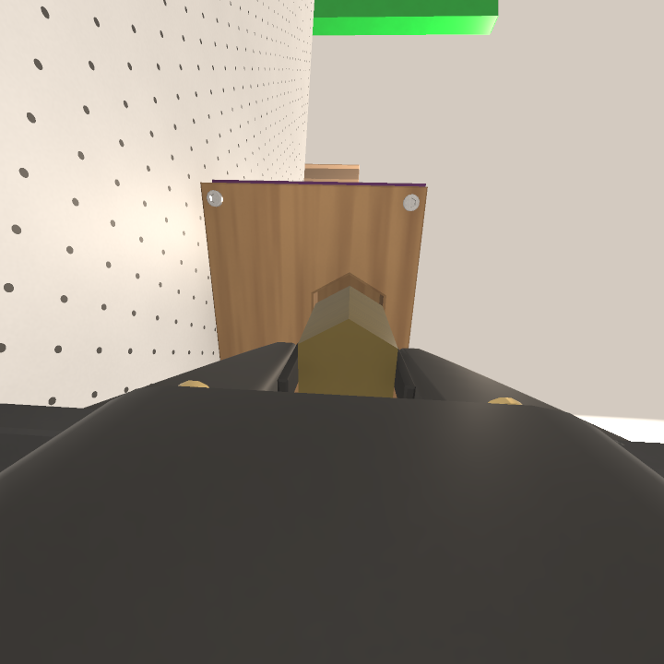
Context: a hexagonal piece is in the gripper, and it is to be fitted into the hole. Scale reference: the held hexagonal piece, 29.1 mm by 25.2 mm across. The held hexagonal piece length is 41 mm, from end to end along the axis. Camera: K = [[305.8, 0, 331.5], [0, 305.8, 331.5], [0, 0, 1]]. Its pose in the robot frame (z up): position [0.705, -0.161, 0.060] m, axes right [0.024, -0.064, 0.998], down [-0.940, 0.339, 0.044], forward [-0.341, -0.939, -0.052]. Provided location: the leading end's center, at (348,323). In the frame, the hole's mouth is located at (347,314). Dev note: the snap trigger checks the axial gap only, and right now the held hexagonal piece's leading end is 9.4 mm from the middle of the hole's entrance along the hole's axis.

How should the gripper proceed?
It's lined up and straight, so guide it straight in.

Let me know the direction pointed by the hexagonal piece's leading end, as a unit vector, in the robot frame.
[0.00, -1.00, 0.00]

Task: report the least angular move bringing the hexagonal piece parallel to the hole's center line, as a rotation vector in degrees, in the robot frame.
[0, 0, 0]
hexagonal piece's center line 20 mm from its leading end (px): (347,342)
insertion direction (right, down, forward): [0.06, -0.34, 0.94]
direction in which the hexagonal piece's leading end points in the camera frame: [0.06, -0.34, 0.94]
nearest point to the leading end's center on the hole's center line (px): (347,321)
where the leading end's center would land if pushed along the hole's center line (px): (348,315)
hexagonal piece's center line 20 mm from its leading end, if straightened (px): (347,342)
